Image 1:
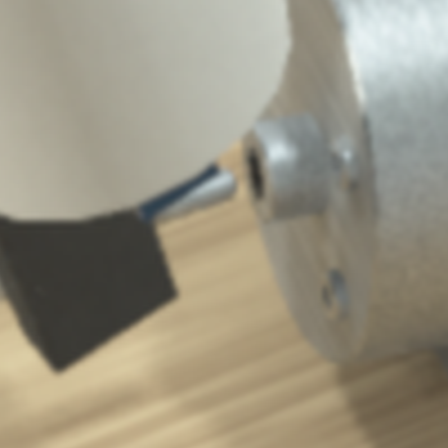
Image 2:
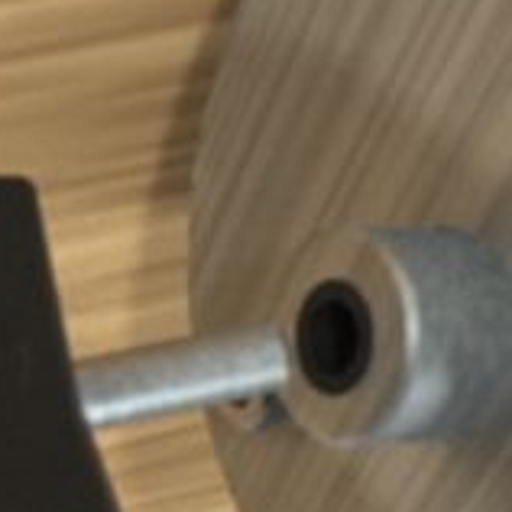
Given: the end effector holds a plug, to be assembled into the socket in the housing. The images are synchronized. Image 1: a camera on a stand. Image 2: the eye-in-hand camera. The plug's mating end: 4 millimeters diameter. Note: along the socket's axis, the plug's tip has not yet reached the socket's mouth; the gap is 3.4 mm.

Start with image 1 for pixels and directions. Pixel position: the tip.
(231, 182)

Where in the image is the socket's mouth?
(256, 173)

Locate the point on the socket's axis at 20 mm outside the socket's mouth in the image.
(98, 201)

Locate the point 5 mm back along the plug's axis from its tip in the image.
(196, 195)

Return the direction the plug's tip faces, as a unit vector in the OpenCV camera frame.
[0.86, -0.38, 0.33]

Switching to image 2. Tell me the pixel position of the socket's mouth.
(333, 337)

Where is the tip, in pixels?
(277, 353)

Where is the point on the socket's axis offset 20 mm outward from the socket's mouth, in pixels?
(15, 345)

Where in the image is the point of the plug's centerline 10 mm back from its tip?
(111, 389)

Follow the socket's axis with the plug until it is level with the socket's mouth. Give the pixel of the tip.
(327, 352)

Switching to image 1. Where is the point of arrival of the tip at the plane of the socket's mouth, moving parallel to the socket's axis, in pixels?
(258, 177)

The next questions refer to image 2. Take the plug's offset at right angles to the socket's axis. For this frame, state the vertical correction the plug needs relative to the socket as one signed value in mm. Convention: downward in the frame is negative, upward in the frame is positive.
+0.8 mm

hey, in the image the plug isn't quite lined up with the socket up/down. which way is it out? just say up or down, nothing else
down

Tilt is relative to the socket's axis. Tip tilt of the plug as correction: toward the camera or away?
As correction, the tip should be tilted 9° away from the camera.

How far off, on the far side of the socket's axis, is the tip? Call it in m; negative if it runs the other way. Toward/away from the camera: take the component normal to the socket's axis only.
0.0005

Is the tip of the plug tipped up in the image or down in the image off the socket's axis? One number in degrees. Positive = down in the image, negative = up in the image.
-10

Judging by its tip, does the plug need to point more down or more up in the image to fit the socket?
down

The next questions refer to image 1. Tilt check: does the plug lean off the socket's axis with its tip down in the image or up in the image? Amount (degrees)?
Up, 9 degrees

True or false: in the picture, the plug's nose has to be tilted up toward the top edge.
False
